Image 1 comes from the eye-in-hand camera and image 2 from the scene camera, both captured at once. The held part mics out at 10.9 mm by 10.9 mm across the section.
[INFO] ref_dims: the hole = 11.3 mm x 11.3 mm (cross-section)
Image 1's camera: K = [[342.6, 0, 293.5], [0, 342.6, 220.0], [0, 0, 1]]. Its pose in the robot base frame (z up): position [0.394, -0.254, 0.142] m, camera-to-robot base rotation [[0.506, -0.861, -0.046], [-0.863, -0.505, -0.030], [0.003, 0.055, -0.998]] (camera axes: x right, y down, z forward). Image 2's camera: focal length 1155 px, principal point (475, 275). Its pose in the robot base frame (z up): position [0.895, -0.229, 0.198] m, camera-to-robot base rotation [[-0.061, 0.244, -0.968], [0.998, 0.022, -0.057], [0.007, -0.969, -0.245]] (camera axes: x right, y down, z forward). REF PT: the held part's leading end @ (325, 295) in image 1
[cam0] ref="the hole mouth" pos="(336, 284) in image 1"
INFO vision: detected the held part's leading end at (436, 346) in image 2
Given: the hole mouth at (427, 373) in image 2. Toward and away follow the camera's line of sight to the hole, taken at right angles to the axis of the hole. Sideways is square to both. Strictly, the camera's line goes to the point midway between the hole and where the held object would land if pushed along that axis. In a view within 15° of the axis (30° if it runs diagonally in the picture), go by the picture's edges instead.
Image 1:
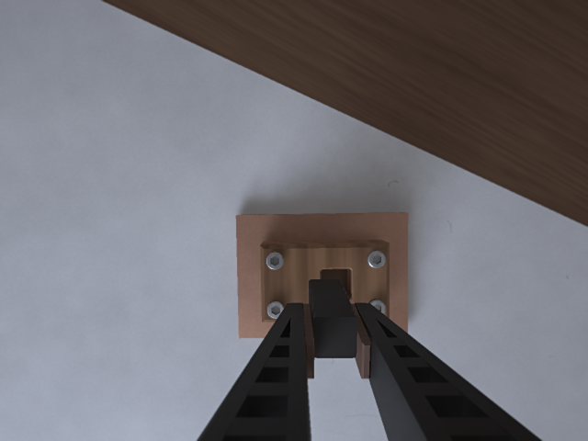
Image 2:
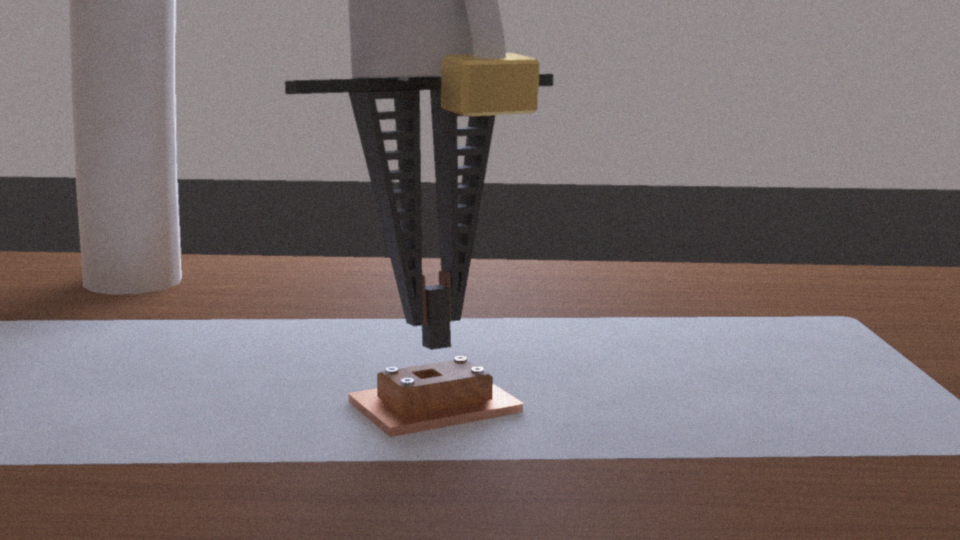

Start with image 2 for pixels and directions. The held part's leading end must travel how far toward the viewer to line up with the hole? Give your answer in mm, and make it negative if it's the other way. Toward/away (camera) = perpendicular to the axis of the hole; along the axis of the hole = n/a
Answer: +2.7

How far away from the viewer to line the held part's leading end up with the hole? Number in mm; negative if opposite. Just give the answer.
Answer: -2.7

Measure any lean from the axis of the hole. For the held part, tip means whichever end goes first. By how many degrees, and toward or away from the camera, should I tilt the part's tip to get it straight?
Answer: 5 degrees, away from the camera.

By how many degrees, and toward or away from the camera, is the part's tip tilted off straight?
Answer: 5 degrees, toward the camera.

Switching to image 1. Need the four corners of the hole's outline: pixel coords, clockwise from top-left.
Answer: (320, 269), (351, 268), (351, 299), (321, 299)

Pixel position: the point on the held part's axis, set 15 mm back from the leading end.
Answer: (329, 314)

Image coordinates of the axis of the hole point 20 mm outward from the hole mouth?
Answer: (344, 300)

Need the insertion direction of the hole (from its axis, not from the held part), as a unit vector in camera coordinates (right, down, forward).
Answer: [0.00, -0.06, 1.00]

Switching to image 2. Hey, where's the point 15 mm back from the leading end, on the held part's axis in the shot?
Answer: (435, 315)

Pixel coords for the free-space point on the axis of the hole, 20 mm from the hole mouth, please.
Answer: (426, 333)

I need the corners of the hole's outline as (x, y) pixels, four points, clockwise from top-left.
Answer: (411, 372), (432, 368), (442, 375), (421, 379)

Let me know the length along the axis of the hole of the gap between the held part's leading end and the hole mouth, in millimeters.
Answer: 12.7

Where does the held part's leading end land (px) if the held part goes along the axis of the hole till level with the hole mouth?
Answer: (436, 371)

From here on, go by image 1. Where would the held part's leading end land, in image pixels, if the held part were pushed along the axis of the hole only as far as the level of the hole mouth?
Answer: (321, 285)

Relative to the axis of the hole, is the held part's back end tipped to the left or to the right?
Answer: Left

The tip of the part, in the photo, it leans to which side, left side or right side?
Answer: right

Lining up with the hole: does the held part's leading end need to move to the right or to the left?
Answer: Right
